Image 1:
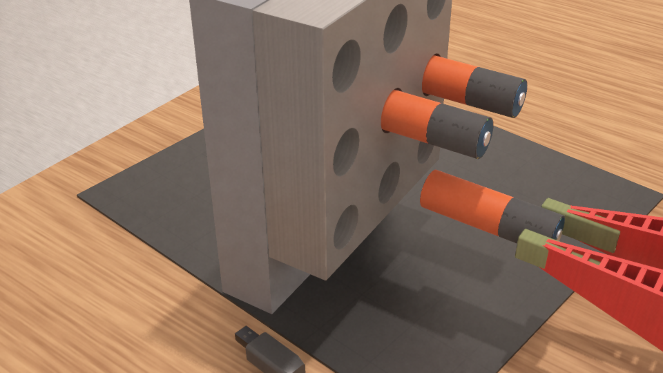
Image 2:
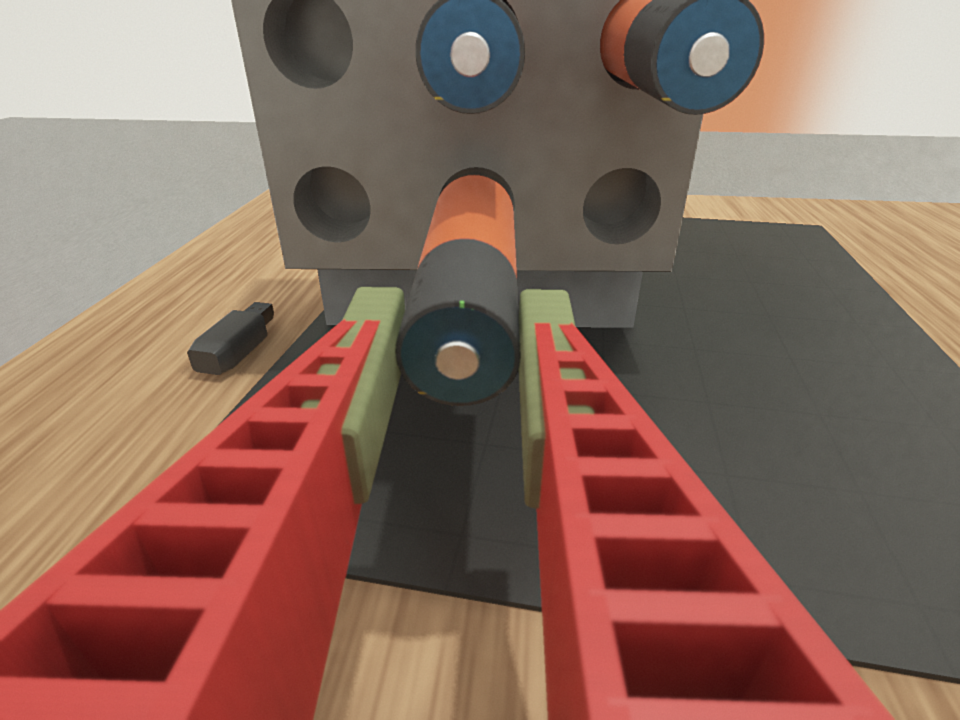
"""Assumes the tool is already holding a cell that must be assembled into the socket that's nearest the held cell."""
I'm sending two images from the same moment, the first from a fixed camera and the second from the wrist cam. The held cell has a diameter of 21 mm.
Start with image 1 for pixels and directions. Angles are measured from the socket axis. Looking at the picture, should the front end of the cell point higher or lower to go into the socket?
lower

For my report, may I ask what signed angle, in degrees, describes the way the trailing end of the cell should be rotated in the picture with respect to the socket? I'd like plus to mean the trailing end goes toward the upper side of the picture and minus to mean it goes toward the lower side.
+2°

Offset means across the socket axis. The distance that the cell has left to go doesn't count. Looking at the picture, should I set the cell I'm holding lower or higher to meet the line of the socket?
lower

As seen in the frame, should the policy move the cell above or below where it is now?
Below

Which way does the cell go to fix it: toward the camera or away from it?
Away from the camera, 3.2 mm.

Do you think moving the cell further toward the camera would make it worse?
Yes
